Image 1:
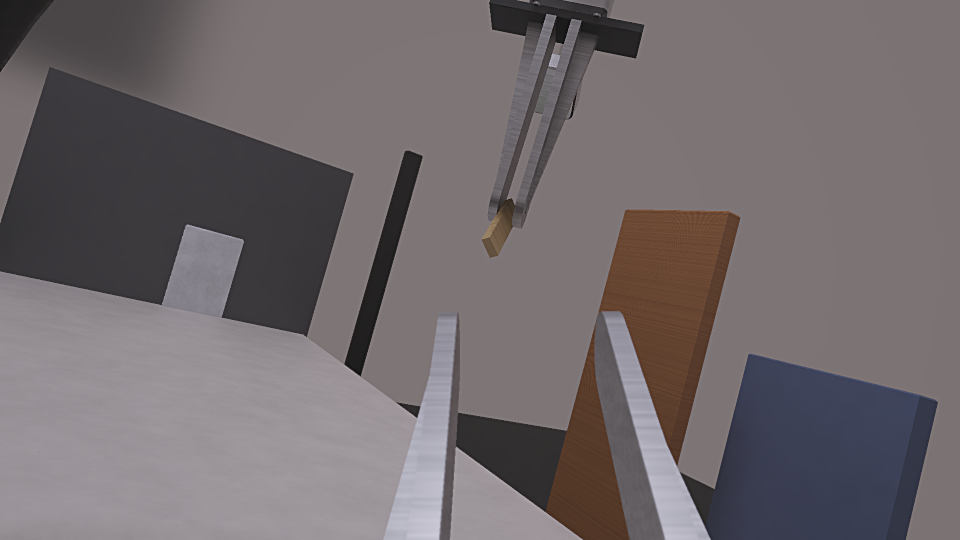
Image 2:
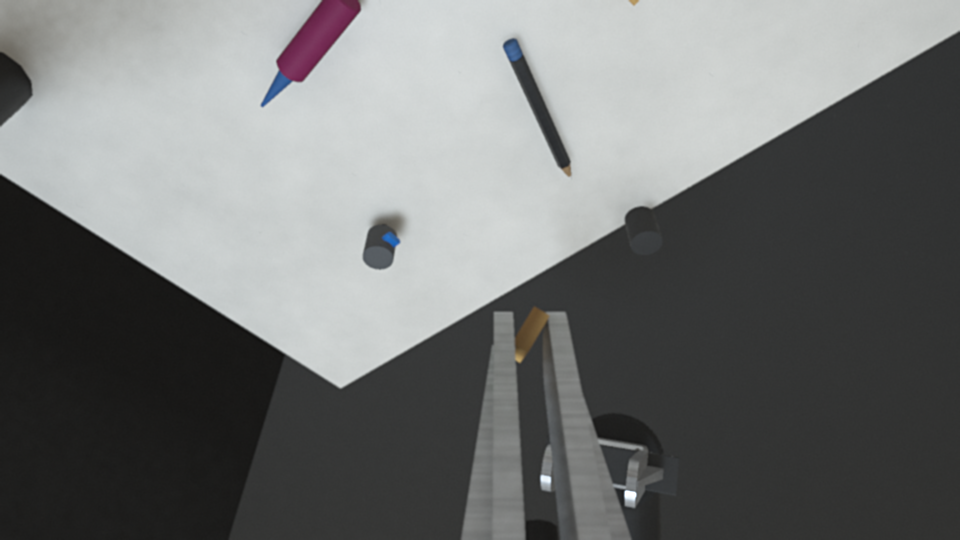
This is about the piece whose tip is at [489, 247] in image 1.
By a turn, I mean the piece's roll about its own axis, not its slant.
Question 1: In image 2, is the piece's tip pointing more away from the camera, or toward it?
away
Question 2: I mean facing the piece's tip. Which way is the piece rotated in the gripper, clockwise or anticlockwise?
anticlockwise
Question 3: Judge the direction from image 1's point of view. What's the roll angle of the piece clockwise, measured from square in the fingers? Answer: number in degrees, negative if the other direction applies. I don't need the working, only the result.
-32
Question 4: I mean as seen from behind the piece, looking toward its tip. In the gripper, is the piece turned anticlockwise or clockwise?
clockwise
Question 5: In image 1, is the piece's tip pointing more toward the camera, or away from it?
toward
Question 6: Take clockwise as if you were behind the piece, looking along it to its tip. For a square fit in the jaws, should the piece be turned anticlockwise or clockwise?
anticlockwise
